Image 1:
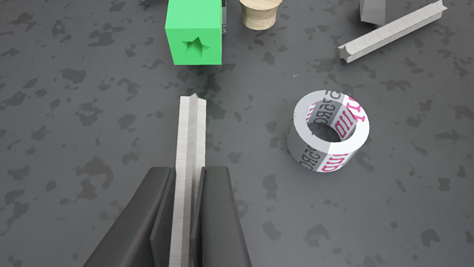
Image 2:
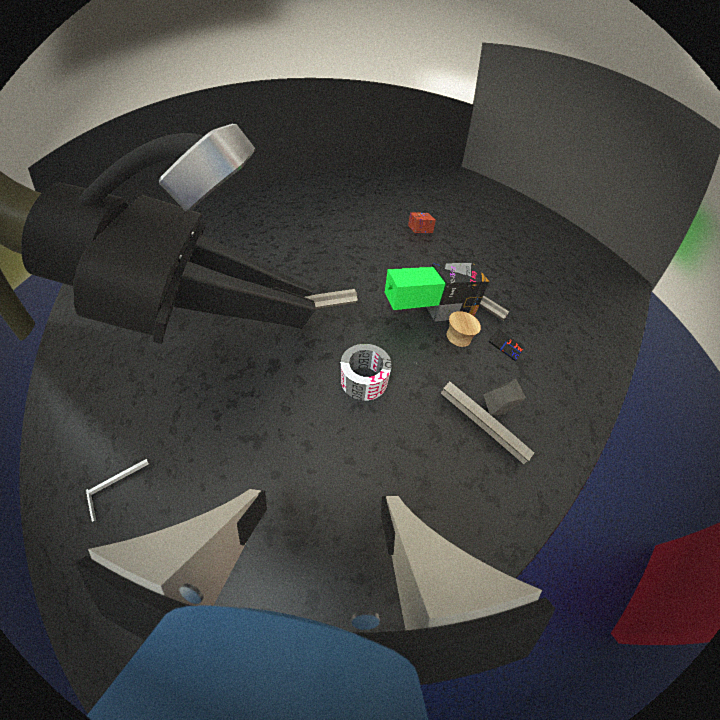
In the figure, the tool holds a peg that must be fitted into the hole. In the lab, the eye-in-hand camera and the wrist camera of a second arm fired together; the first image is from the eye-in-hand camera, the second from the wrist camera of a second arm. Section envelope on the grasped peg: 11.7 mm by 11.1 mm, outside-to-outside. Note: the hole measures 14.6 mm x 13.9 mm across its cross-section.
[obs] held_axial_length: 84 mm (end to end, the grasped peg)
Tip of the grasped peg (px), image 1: (192, 100)
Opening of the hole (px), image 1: (195, 47)
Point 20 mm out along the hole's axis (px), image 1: (193, 79)
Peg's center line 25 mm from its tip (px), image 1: (190, 149)
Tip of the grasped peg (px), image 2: (356, 295)
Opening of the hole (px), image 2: (390, 289)
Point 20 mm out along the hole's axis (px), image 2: (367, 292)
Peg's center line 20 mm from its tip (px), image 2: (332, 299)
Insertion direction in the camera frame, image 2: [0.97, -0.16, 0.19]
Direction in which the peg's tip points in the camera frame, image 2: [0.97, -0.18, 0.18]
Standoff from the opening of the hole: 30.0 mm
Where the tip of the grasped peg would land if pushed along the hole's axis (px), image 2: (390, 292)
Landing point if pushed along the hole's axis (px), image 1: (195, 51)
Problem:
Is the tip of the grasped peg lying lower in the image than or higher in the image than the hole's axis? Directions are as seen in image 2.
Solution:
Lower
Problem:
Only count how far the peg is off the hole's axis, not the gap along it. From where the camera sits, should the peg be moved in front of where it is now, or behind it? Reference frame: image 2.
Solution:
in front
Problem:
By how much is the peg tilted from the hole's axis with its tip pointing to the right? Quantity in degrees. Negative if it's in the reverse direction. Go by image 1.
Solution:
-1
